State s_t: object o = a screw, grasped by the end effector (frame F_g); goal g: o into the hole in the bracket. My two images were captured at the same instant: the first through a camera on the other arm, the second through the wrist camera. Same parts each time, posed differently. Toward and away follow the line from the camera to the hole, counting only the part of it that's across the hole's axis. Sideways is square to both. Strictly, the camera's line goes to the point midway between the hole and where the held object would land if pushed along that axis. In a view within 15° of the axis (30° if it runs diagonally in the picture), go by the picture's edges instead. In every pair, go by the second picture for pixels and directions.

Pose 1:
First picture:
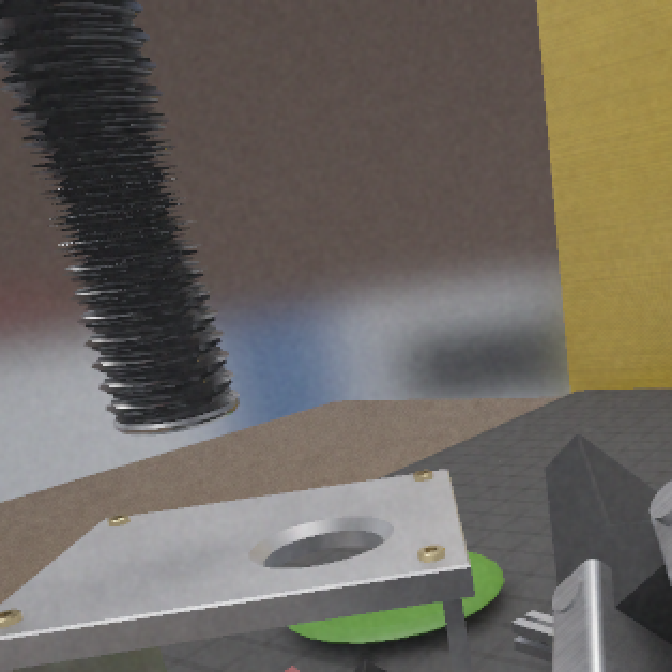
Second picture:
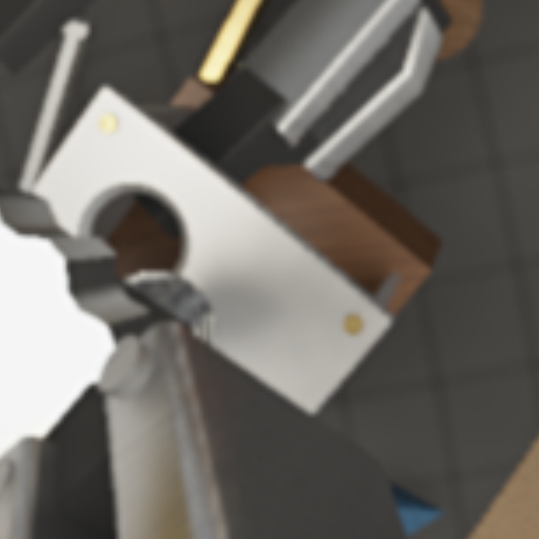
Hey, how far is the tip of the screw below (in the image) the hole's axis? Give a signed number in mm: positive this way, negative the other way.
17.3
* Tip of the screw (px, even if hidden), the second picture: (164, 326)
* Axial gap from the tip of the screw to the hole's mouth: 23.7 mm

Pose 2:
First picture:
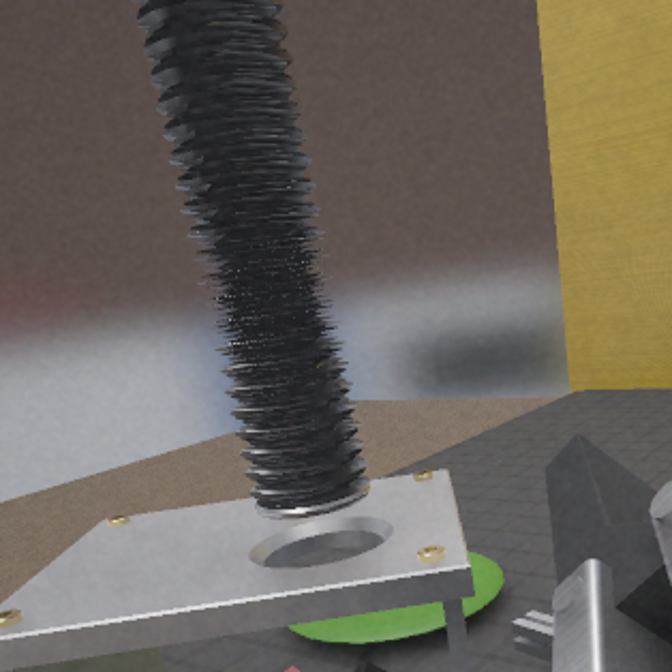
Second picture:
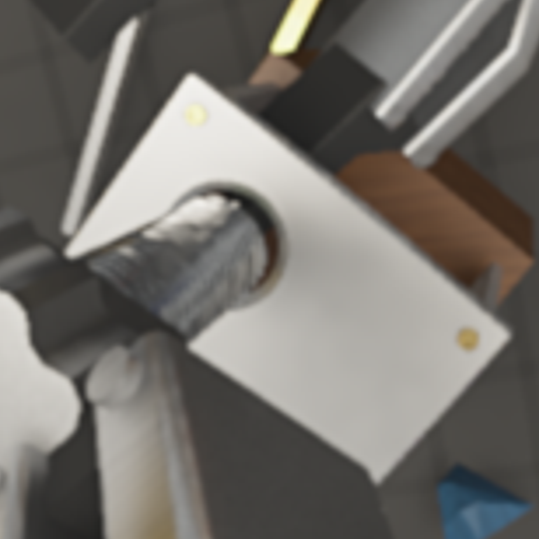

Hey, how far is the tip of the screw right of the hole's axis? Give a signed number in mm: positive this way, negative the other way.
0.0
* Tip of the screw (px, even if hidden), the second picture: (212, 252)
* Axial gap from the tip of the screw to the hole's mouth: 7.0 mm

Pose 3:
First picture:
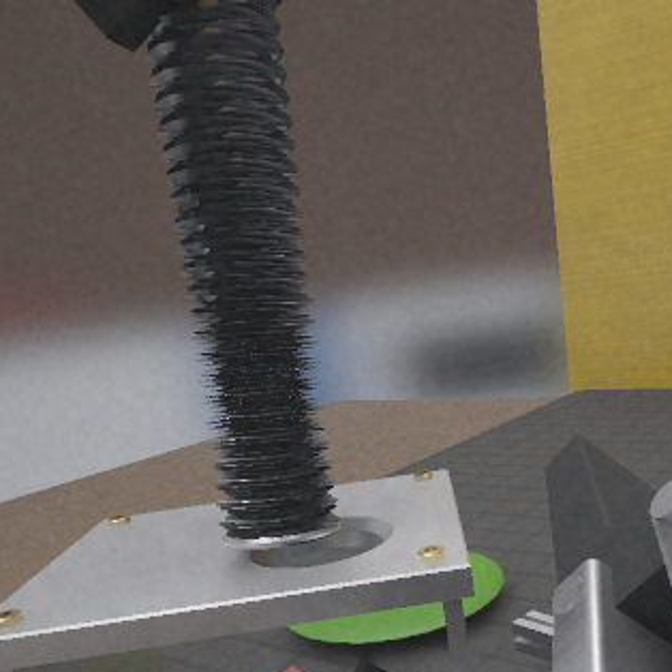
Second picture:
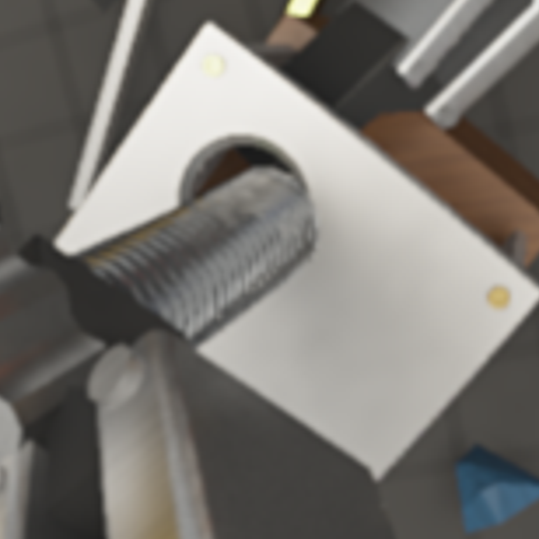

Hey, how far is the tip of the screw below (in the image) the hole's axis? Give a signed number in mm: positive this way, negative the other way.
5.7
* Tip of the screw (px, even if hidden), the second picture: (268, 225)
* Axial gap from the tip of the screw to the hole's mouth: 1.9 mm

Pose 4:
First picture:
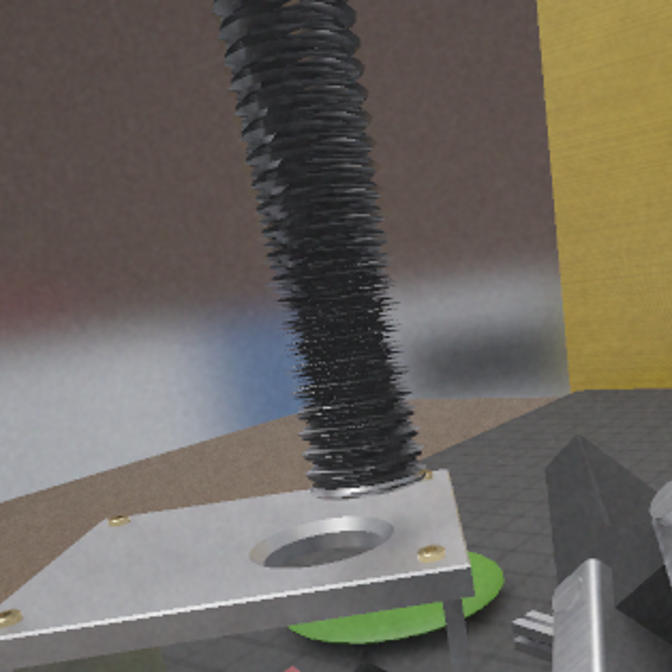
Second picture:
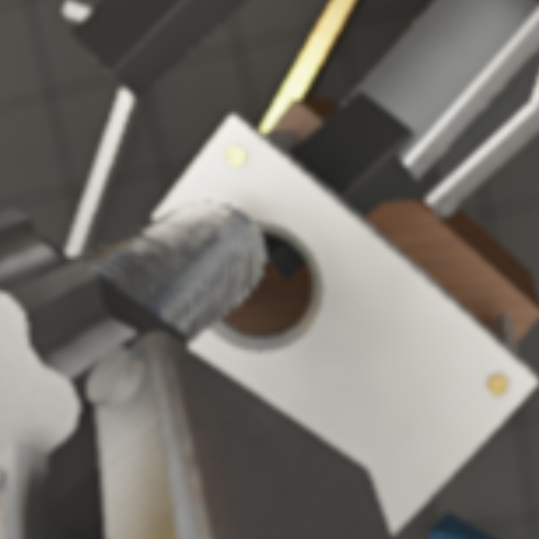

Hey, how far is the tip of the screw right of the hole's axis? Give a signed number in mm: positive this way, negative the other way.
-6.7
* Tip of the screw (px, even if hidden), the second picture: (212, 252)
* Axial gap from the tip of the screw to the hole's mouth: 8.7 mm

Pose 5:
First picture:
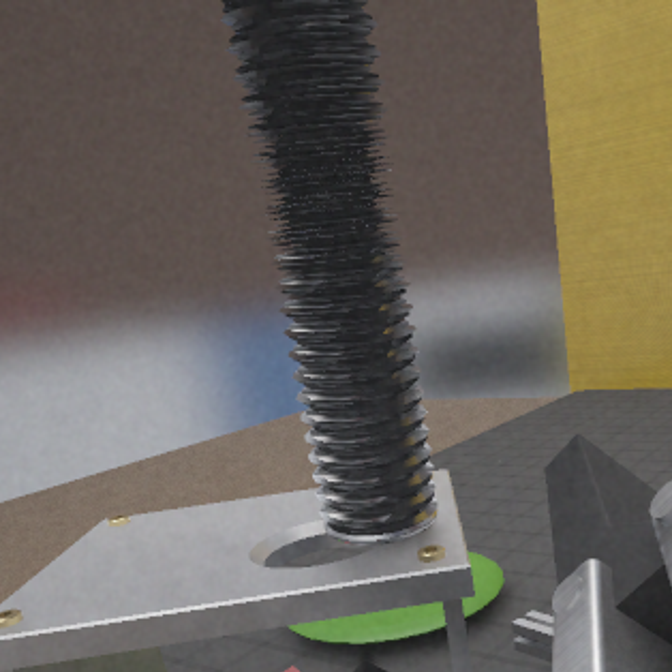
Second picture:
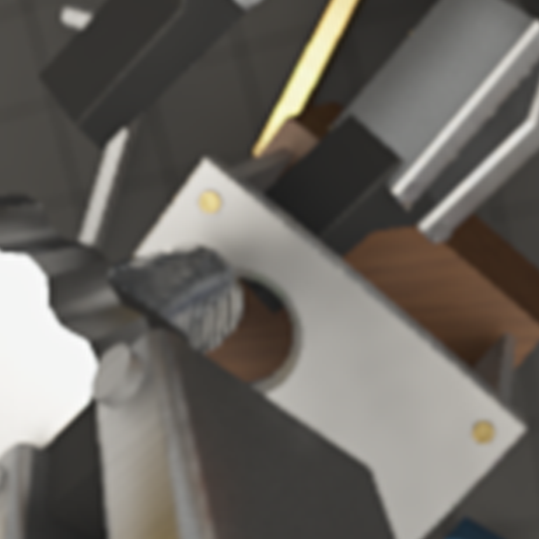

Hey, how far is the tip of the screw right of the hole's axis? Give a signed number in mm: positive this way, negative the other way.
-8.4
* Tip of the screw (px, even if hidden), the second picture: (190, 297)
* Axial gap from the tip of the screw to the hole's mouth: 1.9 mm
